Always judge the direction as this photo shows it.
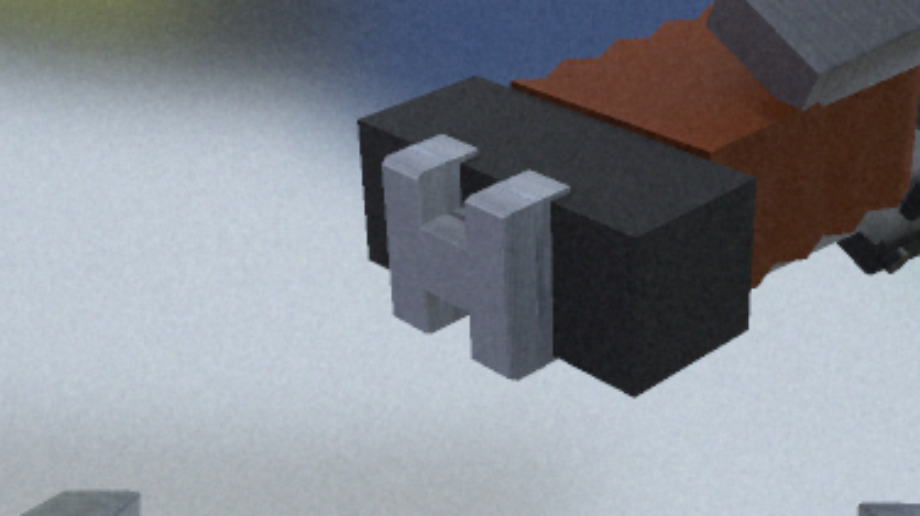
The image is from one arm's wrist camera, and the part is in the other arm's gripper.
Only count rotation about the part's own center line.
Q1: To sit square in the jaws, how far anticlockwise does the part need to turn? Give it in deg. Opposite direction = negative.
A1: -26
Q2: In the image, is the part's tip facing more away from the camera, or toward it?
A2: toward
